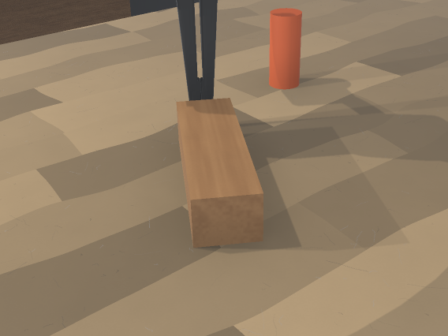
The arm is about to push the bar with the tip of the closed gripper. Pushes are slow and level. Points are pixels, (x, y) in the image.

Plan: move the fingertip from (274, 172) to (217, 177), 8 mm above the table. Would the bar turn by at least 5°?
Yes.
